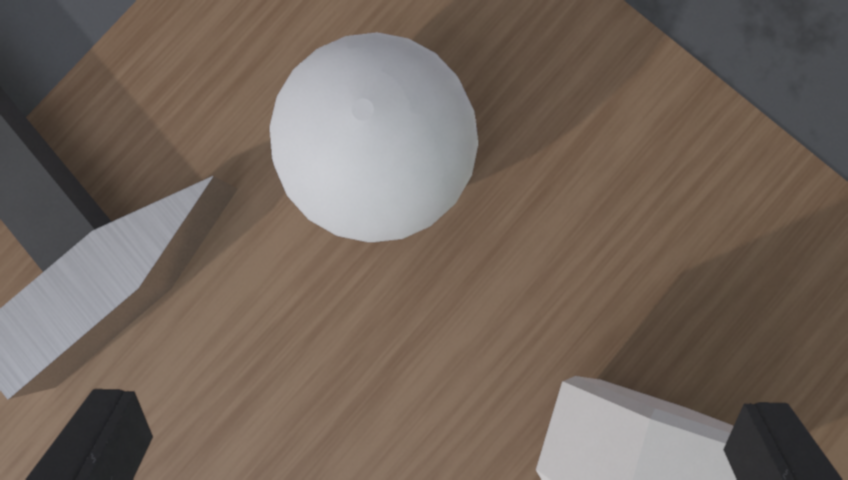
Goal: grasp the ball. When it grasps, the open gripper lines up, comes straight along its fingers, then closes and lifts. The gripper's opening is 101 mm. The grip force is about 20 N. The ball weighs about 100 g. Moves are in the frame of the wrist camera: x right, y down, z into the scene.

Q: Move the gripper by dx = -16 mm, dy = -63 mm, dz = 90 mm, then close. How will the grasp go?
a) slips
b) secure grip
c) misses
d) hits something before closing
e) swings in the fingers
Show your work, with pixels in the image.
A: Open fingertips: (224, 138) and (539, 141)
Their height above the table: 47 mm
Way in: clear.
The fingers overlap it by 24 mm from their tips.
Width at the pads: 64 mm
Once gripped, the pads press on it about 15° from head-on.
Weight: about 100 g
Center of mass: (375, 140)
The pads can hold that.
Answer: b

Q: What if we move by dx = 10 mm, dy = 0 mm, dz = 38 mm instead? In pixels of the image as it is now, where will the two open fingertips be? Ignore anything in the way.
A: (262, 369) and (693, 377)
